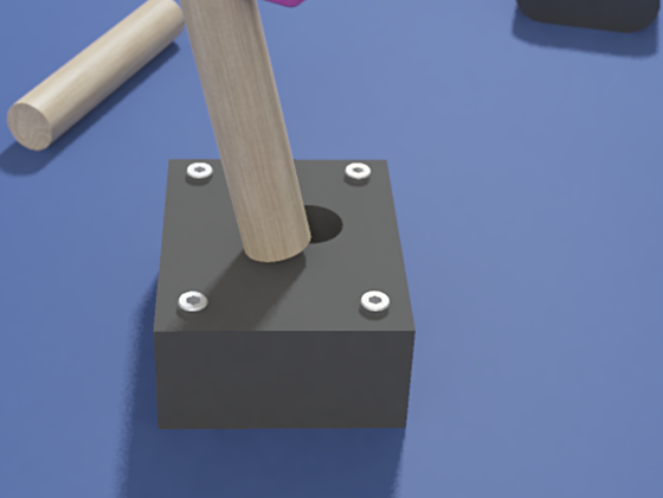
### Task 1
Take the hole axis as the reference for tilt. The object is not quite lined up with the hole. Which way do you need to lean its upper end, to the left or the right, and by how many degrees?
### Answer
To the right, 13°
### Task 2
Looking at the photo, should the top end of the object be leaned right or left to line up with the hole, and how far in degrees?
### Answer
Right, 13°
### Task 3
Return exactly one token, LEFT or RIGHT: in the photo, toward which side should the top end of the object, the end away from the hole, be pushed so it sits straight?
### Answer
RIGHT
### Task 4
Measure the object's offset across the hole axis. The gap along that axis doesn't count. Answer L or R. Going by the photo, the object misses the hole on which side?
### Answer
L
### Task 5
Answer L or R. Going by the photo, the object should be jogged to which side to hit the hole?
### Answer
R
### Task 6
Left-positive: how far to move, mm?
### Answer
-5.0 mm
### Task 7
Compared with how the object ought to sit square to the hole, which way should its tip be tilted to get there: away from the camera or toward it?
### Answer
Away from the camera
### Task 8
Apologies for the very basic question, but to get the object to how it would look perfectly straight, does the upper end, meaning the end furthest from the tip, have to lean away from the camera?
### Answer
No
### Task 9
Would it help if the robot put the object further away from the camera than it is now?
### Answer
Yes
